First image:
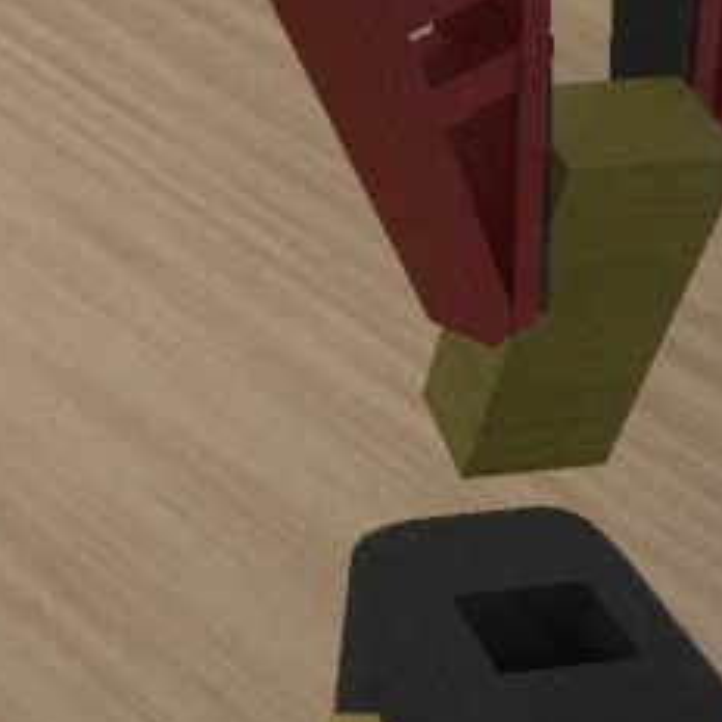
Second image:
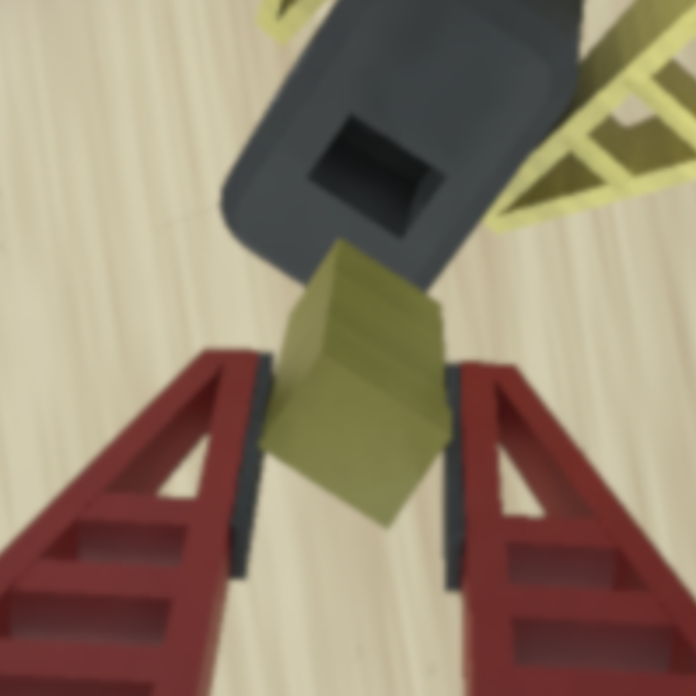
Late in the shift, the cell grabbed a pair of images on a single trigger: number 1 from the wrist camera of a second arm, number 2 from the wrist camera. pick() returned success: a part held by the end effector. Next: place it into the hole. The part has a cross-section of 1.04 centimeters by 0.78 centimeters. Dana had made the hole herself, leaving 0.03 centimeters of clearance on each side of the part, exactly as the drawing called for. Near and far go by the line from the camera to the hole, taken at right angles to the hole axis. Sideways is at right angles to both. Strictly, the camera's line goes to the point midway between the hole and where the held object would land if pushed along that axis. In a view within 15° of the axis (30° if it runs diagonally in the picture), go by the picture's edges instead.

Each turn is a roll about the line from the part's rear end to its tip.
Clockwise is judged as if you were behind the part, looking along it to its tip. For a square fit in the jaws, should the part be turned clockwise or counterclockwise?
counterclockwise
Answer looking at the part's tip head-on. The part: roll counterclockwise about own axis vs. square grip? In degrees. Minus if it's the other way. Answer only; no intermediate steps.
30
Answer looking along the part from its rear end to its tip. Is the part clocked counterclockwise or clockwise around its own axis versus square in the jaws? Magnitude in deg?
clockwise, 30°
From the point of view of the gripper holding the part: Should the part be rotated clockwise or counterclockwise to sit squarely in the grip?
counterclockwise
